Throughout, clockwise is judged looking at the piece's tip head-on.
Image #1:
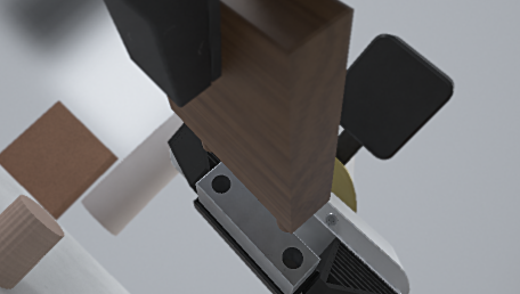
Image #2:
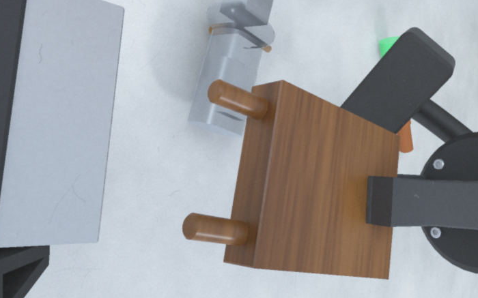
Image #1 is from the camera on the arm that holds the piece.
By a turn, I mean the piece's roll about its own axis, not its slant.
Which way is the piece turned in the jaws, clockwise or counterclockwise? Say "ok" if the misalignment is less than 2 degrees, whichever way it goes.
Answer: Counterclockwise
